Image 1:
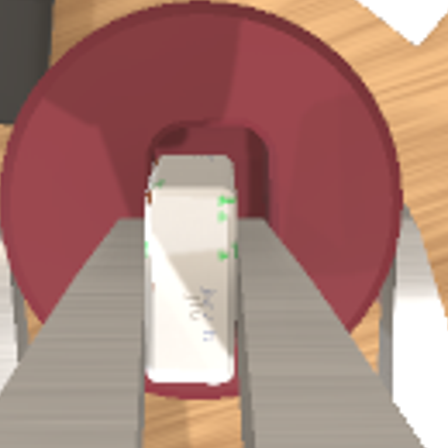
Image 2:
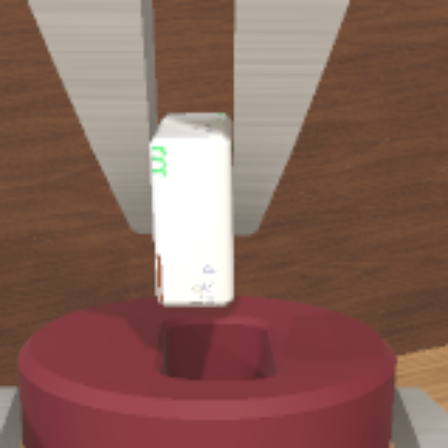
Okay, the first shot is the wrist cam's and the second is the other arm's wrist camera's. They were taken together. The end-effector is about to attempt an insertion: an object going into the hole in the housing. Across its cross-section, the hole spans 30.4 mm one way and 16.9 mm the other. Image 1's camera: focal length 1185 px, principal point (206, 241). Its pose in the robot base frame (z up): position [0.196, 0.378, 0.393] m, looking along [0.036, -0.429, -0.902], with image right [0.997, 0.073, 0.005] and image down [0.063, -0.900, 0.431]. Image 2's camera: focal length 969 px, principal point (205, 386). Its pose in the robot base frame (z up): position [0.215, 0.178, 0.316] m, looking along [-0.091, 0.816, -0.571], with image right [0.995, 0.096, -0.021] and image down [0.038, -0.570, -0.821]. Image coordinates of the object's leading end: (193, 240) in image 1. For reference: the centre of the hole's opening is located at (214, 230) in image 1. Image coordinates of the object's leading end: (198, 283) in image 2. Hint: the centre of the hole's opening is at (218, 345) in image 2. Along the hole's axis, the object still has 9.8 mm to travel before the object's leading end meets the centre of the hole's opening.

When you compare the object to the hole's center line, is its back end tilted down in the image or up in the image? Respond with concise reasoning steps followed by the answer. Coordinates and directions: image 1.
Leading end at (193, 240)
20 mm back along its center line: (190, 281)
If it were straight, that would be at (195, 270)
The difference has a component of 10.9 px down in the image
At about 8.03 px/mm, that's 10.9 / 8.03 = 1.4 mm
Its back end leans asin(1.4 / 20) = 4° that way, so its leading end points up in the image
Answer: down

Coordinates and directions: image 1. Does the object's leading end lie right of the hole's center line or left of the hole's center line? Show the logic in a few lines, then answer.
Leading end at (193, 240), hole at (214, 230)
Gap along the axis ≈ 9.8 mm
Pushed straight in, it lands at (192, 228)
Its miss has a component of 21.5 px left
Scale that way ≈ 6.83 px/mm
Offset = 21.5 / 6.83 = 3.1 mm
Answer: left
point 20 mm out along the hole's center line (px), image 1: (218, 257)
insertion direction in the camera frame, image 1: [-0.02, -0.18, 0.98]
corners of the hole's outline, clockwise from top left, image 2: (166, 318), (265, 318), (280, 377), (160, 377)
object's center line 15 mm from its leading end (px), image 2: (195, 185)
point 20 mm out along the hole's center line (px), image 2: (219, 216)
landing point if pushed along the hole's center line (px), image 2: (198, 344)

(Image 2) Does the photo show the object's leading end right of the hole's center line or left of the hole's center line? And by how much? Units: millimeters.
left, 3.1 mm
